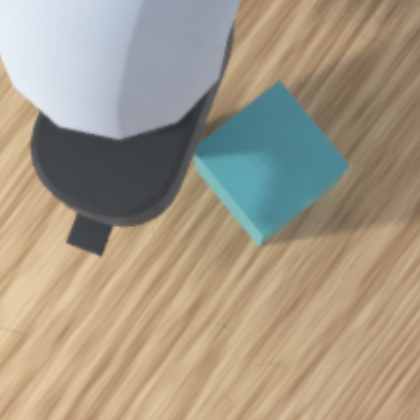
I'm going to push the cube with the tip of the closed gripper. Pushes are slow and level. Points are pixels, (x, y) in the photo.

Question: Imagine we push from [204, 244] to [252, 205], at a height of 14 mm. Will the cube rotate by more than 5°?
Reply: Yes
